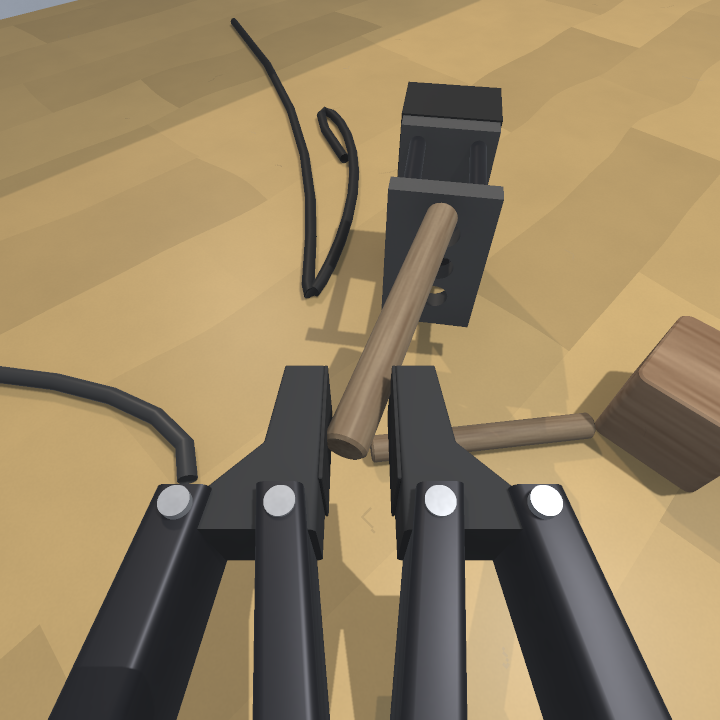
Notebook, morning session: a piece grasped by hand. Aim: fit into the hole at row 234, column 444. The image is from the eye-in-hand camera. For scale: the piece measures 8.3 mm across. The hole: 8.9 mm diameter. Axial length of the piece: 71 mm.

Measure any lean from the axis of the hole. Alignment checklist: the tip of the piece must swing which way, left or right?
left
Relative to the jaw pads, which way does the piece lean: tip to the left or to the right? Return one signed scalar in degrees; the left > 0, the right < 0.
-20
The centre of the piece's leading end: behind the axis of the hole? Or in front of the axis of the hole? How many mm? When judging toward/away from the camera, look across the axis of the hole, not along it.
8 mm in front
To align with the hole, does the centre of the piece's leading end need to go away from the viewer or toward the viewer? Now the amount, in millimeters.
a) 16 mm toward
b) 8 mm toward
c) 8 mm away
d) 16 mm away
c
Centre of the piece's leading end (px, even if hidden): (442, 215)
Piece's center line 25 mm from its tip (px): (415, 278)
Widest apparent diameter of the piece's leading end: 27 px
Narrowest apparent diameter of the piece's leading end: 23 px
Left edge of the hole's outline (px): (427, 234)
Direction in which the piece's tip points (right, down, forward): [0.35, -0.76, 0.55]
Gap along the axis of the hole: 2 mm
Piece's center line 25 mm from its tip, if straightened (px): (436, 281)
